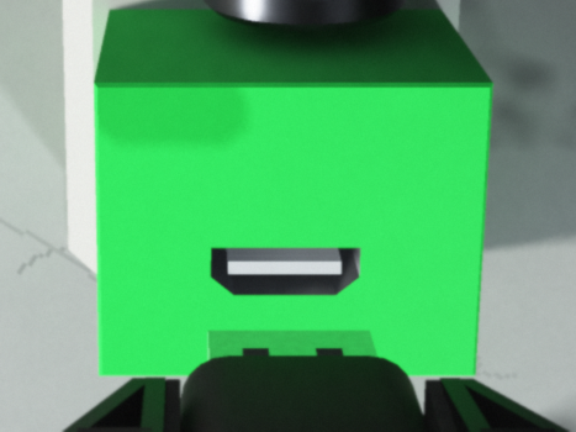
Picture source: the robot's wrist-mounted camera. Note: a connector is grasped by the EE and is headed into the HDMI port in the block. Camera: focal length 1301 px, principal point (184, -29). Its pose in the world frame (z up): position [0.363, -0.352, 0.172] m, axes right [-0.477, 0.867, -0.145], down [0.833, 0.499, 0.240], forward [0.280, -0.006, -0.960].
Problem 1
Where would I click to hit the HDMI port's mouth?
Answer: (285, 271)
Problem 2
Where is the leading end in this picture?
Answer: (288, 352)
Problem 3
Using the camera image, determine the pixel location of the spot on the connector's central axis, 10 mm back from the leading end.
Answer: (298, 413)
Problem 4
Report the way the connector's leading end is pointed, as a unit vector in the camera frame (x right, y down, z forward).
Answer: [0.00, -0.19, 0.98]
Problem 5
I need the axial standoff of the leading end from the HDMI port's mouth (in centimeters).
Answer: 1.5 cm
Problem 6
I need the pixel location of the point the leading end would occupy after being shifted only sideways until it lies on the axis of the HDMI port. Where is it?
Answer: (298, 353)
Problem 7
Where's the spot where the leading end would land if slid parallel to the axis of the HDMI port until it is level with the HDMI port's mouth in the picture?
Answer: (276, 270)
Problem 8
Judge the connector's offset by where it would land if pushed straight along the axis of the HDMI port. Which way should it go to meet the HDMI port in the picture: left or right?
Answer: Right
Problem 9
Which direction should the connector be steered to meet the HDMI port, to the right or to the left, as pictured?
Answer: It should be steered to the right.
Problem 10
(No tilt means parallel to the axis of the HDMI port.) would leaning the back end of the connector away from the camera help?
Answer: yes
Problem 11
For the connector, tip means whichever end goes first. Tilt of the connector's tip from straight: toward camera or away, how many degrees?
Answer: Away, 3°
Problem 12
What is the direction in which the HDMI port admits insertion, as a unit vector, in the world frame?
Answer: [0.07, -0.12, -0.99]
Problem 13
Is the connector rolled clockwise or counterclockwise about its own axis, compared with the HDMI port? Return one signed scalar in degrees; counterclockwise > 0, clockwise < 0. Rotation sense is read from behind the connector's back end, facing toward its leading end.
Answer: 0
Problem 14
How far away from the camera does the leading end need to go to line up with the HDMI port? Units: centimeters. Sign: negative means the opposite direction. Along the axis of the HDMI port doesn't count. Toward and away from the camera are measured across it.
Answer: 0.0
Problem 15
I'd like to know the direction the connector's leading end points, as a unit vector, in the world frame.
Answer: [0.12, -0.10, -0.99]
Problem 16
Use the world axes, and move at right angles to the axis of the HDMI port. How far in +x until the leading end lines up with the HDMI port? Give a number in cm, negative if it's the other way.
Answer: 0.0
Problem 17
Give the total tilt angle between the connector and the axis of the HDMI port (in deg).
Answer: 3 degrees
